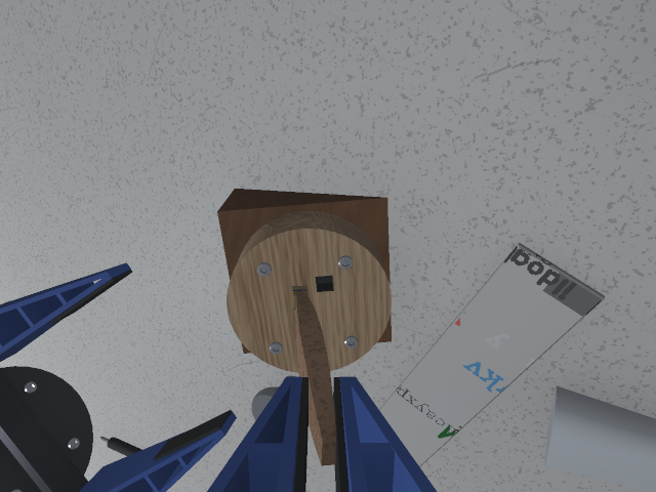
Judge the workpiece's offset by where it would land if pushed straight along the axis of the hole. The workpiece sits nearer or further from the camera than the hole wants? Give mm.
Further, 1 mm.
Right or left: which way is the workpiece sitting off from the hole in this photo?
left
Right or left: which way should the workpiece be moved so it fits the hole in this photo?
right
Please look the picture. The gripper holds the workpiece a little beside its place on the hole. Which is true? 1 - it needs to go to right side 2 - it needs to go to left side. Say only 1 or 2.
1
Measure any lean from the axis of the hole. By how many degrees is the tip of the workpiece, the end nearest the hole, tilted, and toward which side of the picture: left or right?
6° to the left
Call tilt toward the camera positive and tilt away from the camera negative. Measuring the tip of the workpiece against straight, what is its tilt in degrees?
-7°
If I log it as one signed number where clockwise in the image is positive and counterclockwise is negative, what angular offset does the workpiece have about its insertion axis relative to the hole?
7°
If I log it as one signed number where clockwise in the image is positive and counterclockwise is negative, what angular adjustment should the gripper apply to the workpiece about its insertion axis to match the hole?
-7°
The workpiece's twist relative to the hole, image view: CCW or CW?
CW
